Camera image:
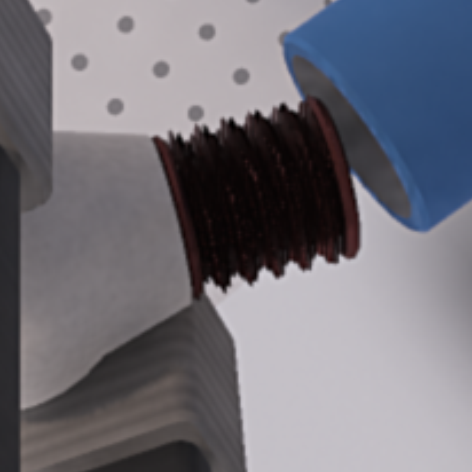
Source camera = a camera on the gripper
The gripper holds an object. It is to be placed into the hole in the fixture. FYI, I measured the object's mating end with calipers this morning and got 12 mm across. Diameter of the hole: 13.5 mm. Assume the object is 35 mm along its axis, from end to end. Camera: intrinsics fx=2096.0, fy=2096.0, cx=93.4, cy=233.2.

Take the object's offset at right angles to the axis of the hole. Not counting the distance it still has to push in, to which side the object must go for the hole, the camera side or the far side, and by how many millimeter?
To the camera side, 1.4 mm.

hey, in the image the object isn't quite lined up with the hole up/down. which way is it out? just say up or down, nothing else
down

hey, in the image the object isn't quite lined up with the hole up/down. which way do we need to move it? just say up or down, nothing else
up

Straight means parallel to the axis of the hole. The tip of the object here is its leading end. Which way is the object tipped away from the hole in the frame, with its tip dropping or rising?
dropping

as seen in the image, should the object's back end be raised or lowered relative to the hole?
it should be lowered.

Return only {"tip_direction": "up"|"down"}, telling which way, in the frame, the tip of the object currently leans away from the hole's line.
{"tip_direction": "down"}
